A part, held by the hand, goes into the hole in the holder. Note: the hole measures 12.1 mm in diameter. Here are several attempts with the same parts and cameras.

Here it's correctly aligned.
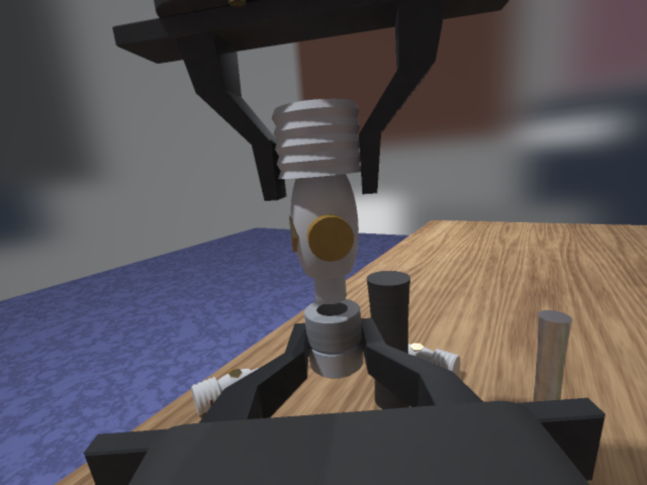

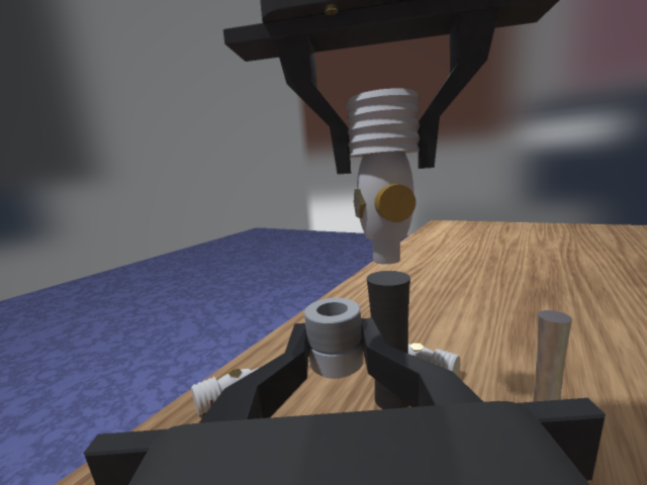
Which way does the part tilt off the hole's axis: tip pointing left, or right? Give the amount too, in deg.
left, 1 deg
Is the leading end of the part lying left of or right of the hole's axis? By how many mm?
right, 23.5 mm
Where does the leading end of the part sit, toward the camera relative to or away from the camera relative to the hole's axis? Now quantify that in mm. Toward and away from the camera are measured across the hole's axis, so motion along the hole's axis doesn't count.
away, 25.3 mm
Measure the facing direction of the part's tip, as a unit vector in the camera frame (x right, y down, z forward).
[0.07, 0.98, 0.20]
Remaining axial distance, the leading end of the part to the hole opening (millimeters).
10.0 mm

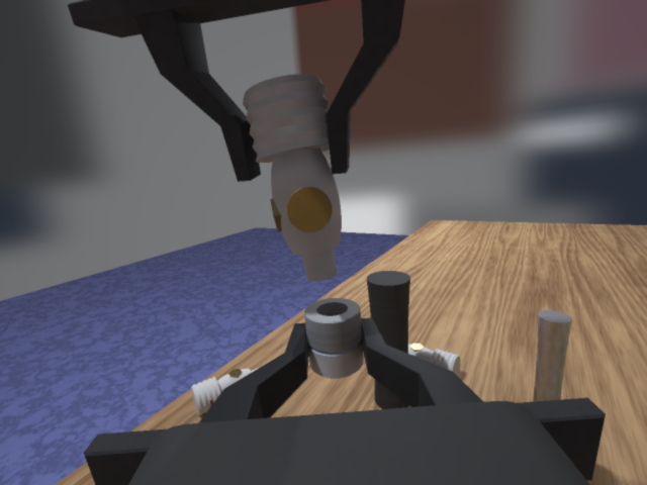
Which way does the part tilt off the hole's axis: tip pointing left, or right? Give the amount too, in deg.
right, 7 deg
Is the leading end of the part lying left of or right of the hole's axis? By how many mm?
left, 2.6 mm
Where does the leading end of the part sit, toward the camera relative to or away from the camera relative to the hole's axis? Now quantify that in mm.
away, 1.8 mm
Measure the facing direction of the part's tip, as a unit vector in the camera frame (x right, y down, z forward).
[0.20, 0.97, 0.16]
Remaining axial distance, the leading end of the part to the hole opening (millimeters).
12.7 mm

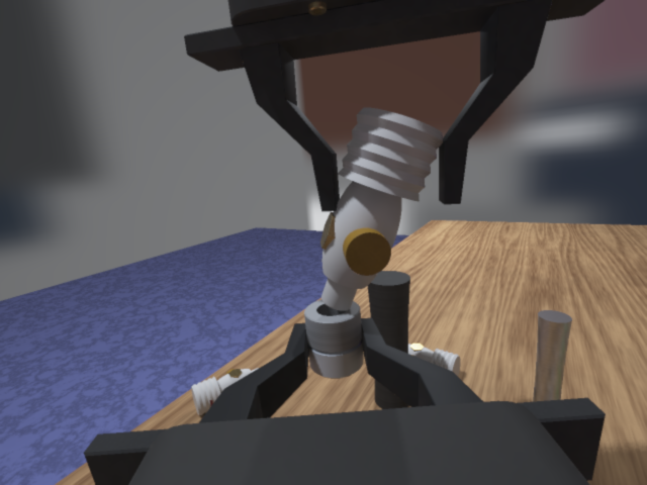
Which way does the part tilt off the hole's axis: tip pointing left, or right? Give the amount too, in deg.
left, 23 deg
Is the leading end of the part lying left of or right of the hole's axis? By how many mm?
right, 1.5 mm
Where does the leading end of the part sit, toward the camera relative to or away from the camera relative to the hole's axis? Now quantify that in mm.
toward, 0.2 mm
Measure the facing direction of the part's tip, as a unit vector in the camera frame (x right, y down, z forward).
[-0.31, 0.91, 0.27]
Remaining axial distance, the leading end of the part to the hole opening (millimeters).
2.5 mm

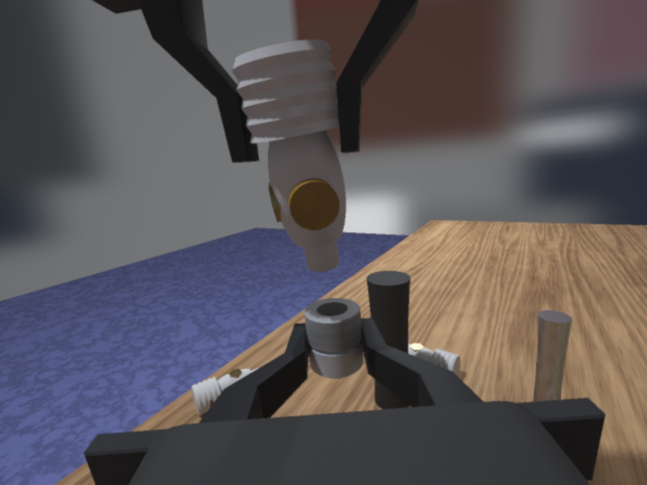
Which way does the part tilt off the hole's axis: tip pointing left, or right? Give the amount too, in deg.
right, 6 deg
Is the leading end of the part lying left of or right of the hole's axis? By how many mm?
left, 1.7 mm
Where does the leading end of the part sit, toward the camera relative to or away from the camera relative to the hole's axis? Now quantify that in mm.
toward, 2.5 mm
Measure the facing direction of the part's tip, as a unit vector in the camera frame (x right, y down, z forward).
[0.18, 0.91, 0.38]
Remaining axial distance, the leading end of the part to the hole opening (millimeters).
18.8 mm

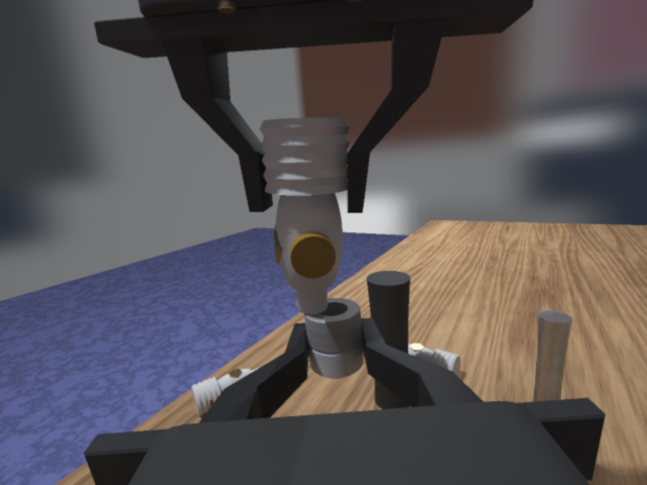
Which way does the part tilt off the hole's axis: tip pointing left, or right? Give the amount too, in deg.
left, 3 deg
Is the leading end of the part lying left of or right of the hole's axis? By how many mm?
left, 7.5 mm
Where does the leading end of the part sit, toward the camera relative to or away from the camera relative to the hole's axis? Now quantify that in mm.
away, 1.9 mm
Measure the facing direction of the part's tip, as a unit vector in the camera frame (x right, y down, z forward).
[0.03, 0.95, 0.31]
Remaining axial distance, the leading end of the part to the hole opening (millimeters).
0.7 mm

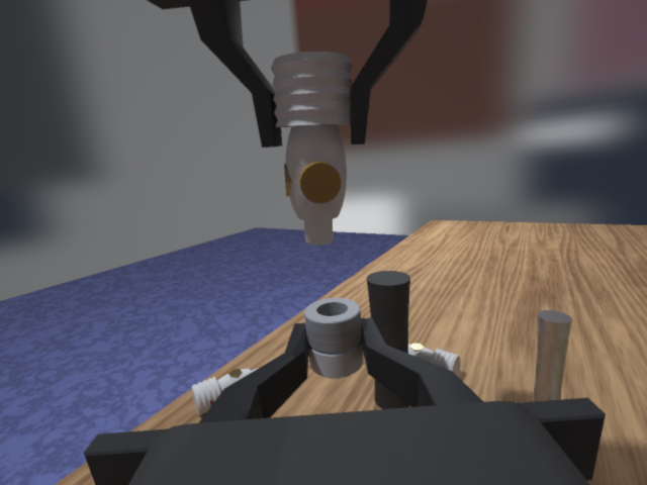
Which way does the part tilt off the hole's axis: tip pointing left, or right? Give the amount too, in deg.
left, 3 deg
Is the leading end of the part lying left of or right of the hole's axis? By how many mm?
left, 2.8 mm
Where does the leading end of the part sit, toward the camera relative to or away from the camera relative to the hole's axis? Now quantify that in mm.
away, 19.1 mm
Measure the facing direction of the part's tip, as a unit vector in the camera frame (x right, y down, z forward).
[0.04, 0.95, 0.32]
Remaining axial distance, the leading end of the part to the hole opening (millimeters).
22.6 mm
